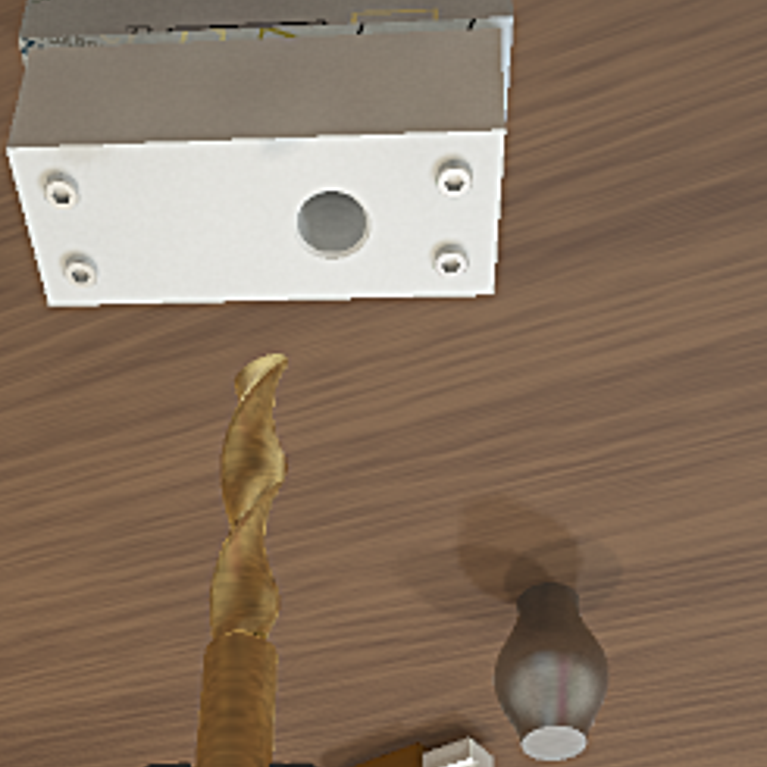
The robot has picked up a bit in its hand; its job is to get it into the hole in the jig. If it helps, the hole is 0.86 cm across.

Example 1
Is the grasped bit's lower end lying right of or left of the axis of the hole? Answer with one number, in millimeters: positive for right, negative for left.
-7.0

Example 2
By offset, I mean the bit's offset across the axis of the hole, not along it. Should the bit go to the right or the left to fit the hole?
It should go to the right.

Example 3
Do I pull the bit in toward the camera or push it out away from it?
Pull it in toward the camera, 0.9 mm.

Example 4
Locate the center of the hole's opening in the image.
[331, 225]

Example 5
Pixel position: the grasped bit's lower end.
[260, 371]

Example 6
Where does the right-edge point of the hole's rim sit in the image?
[366, 228]

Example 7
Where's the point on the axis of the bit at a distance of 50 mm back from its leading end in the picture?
[235, 741]

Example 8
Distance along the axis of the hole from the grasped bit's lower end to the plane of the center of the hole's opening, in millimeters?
24.9 mm

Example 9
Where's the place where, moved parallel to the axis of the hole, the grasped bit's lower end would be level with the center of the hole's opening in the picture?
[273, 226]

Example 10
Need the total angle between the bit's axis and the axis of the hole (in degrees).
1°
